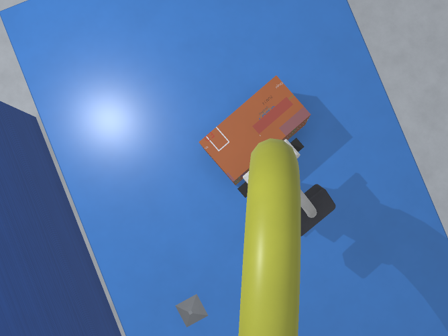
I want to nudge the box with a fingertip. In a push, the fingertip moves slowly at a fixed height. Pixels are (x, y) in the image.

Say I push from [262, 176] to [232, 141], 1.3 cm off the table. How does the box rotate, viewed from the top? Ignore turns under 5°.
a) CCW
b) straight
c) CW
c
